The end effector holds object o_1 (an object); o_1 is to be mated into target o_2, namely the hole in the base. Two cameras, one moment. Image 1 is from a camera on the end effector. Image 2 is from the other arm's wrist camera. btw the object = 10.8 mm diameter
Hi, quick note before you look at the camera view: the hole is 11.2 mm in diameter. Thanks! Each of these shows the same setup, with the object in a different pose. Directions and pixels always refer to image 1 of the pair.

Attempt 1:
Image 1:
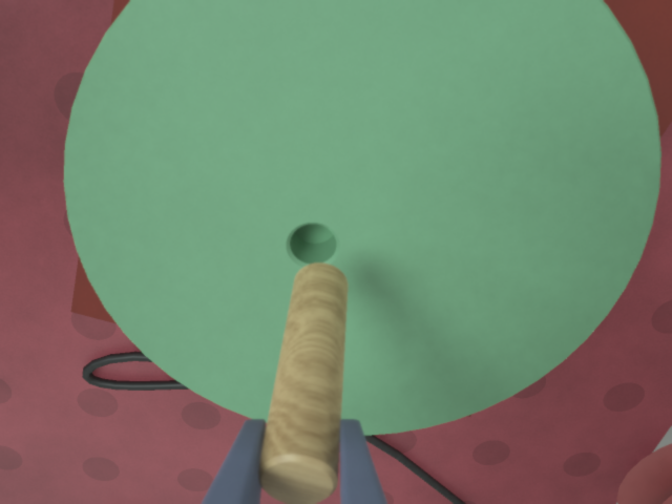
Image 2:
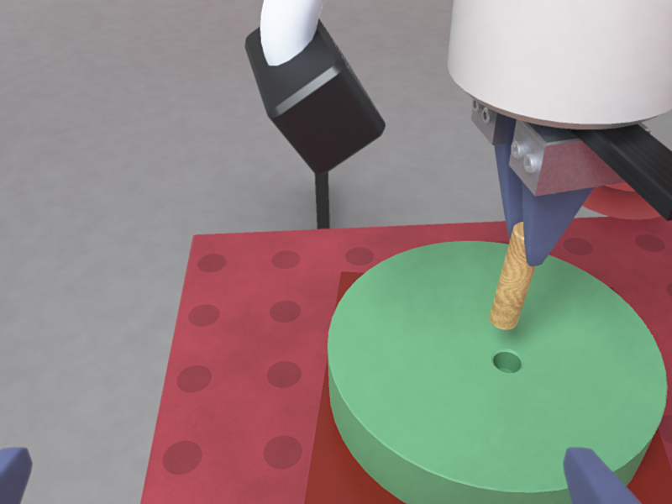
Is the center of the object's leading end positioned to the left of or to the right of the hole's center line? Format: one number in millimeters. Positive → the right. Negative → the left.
2.2
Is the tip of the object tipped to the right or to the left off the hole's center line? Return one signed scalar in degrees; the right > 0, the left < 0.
2.7
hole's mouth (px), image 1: (313, 246)
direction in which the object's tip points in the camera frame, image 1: [0.05, -0.55, 0.83]

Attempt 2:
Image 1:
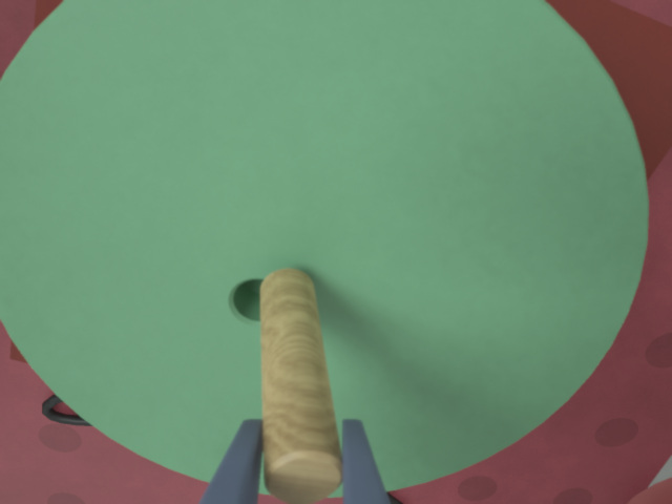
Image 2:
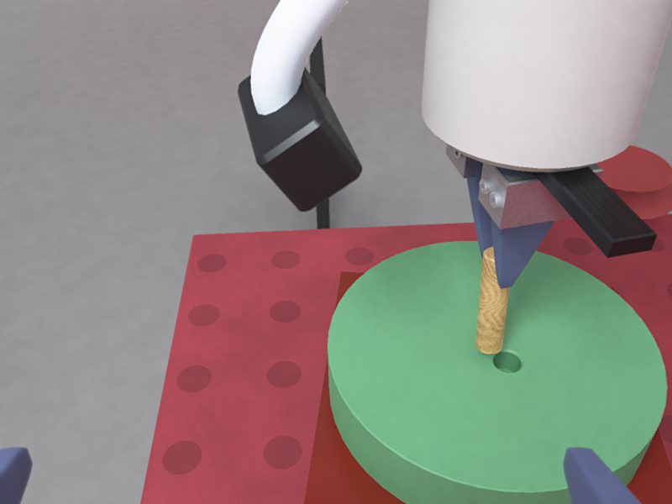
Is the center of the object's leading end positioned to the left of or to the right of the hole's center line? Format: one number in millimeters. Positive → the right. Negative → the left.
5.3
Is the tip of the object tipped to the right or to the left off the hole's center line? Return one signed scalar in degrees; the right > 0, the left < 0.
-7.2
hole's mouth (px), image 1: (258, 303)
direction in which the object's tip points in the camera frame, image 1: [-0.13, -0.51, 0.85]

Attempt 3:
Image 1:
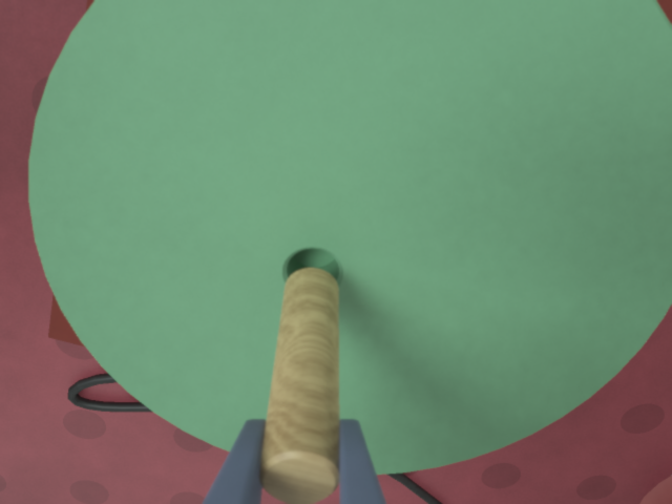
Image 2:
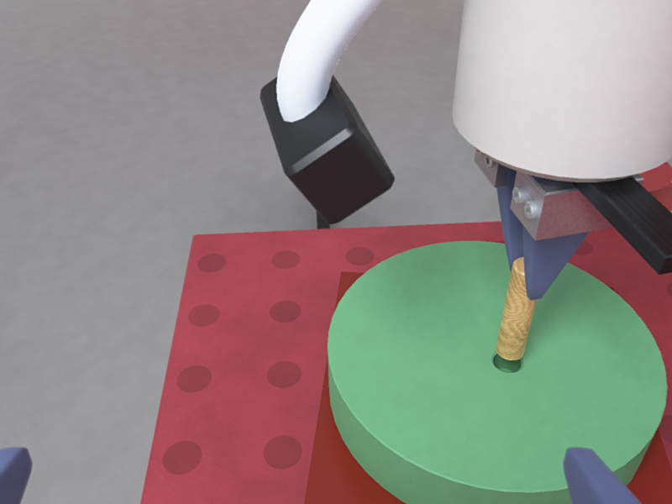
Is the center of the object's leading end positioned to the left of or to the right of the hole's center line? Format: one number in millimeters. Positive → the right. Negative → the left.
0.0
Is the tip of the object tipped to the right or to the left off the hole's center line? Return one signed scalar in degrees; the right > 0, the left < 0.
0.0
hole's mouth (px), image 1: (312, 273)
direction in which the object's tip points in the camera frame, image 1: [0.00, -0.52, 0.86]
